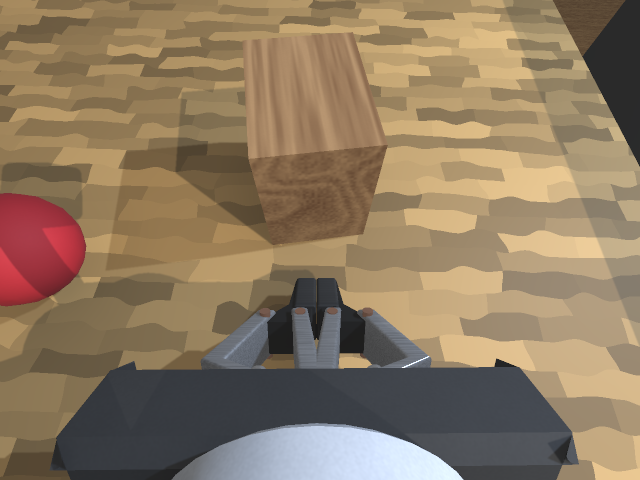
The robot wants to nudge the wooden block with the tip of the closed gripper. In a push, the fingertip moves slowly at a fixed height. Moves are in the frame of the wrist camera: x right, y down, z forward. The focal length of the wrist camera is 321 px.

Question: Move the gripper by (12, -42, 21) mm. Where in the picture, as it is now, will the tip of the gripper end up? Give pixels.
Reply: (337, 218)

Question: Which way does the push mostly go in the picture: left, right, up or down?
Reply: up

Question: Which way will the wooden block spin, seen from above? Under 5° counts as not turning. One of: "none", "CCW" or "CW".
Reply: CCW

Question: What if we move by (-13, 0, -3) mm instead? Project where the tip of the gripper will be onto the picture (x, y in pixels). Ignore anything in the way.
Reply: (292, 294)

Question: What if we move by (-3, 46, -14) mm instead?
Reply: (310, 392)

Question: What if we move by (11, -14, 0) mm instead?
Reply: (336, 266)

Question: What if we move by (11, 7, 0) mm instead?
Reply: (337, 306)
